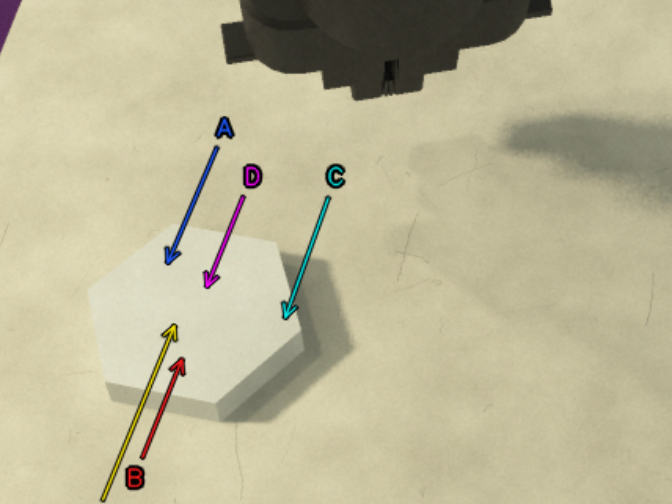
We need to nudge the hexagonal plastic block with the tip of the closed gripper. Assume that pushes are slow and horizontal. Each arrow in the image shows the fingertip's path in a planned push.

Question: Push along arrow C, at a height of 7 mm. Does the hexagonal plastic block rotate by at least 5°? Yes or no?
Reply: Yes
